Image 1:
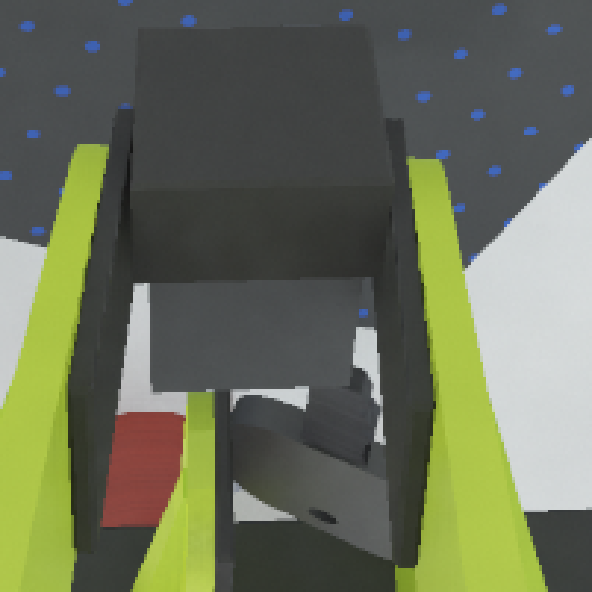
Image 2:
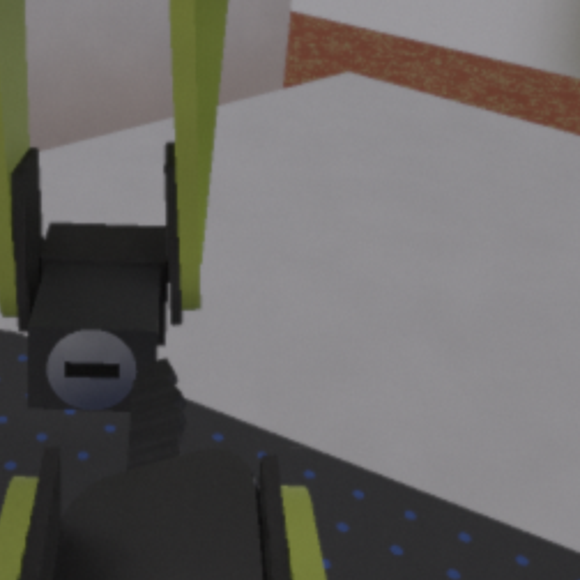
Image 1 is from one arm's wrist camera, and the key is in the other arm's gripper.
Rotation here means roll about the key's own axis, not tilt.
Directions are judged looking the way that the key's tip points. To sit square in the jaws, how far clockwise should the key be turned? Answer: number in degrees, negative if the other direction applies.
22

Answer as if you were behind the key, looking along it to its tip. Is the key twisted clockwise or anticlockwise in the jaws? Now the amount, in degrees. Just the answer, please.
anticlockwise, 22°

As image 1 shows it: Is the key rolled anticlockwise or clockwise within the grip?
clockwise

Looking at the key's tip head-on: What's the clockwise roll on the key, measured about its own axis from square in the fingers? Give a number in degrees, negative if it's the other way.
22
